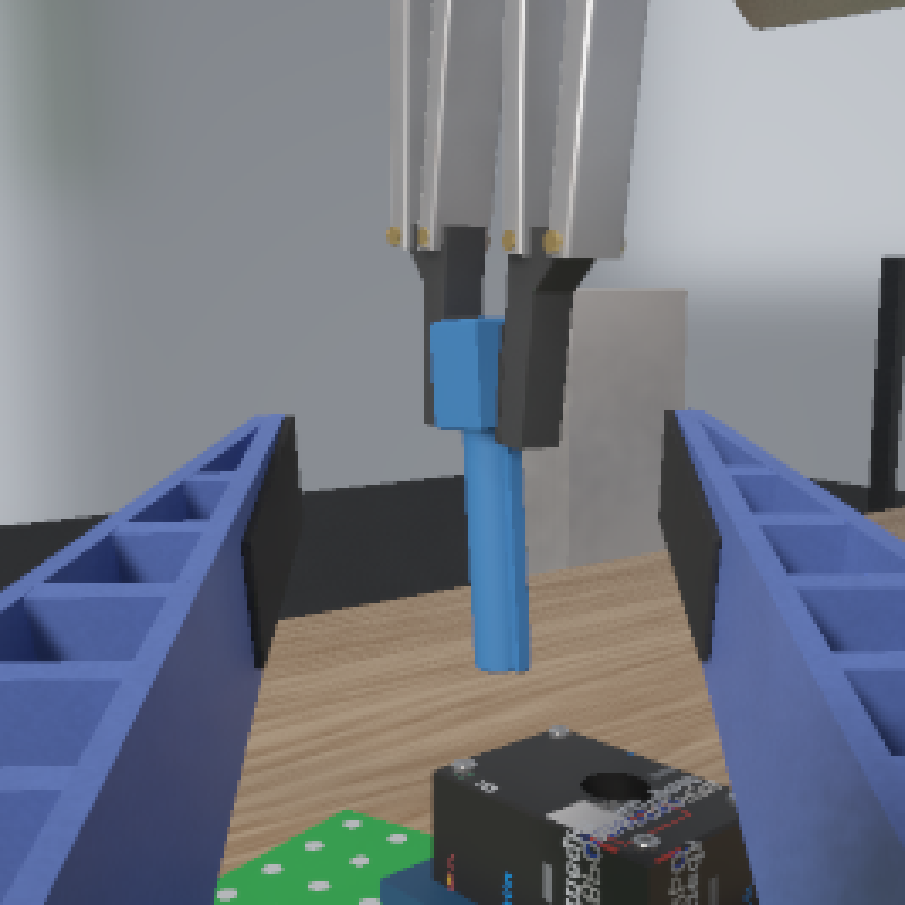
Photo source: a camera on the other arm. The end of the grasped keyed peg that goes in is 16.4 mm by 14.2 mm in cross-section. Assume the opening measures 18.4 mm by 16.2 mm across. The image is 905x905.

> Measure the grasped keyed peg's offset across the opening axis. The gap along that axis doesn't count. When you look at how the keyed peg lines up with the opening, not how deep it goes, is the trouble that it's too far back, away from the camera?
Yes
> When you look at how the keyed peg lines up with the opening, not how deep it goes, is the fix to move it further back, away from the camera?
No
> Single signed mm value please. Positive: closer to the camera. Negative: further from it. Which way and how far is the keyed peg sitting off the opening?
-23
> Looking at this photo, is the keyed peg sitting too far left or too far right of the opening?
It's sitting too far left.
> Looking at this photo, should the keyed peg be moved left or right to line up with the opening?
It should be moved right.
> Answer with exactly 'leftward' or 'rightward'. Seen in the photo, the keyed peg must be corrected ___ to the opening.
rightward
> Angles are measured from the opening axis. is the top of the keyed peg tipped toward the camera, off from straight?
no
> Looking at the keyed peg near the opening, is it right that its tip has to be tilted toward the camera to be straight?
No
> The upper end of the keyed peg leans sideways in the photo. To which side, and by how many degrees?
Left, 3°
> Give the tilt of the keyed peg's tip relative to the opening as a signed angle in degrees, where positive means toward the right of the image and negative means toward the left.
+3°
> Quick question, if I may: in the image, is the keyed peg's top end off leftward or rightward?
It is off 3° leftward.
